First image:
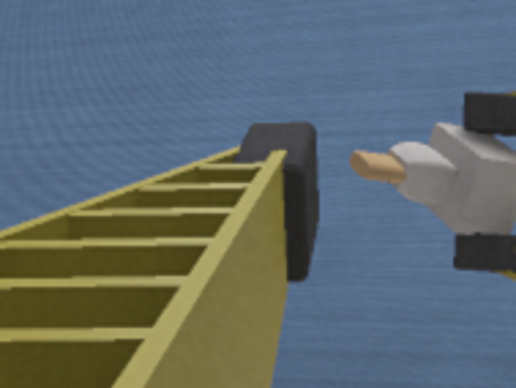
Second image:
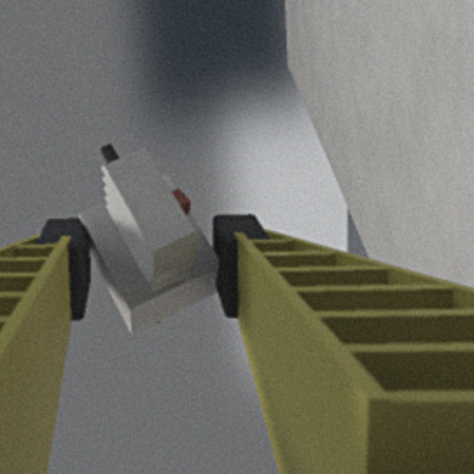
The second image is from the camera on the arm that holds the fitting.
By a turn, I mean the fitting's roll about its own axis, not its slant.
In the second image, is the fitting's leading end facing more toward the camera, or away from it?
away
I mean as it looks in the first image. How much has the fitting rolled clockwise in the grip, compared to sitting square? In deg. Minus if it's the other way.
26
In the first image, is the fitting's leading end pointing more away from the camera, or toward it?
toward
